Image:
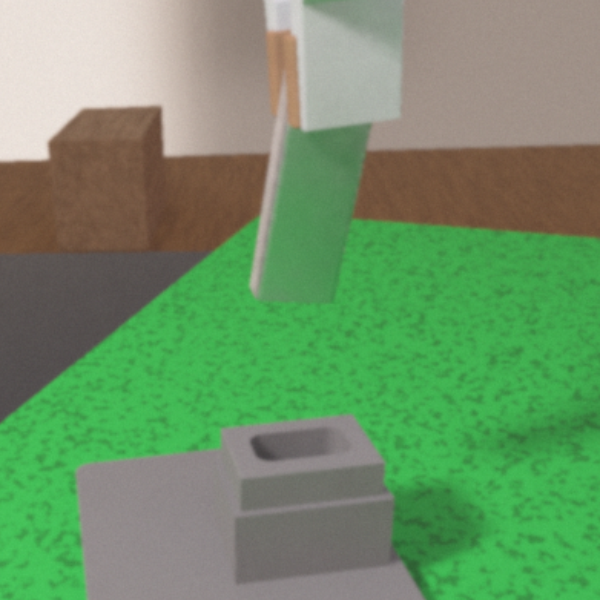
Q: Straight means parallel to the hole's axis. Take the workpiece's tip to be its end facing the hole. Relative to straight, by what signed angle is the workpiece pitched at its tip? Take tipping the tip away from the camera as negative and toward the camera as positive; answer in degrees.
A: -2.9°
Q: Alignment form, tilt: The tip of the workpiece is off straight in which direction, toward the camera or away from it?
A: The tip is off straight by 2.9° away from the camera.
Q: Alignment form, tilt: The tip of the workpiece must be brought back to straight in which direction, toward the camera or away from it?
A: The tip must be brought back 2.9° toward the camera.
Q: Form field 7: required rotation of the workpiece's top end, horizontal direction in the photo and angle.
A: Left, 8.8°
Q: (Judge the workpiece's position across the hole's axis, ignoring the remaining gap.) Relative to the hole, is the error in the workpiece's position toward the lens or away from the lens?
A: Away from the lens
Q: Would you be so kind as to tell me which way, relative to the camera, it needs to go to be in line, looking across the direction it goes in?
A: Toward the camera
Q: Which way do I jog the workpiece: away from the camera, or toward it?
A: toward
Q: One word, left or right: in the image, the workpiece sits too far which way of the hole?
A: left
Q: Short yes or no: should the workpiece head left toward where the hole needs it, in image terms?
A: No
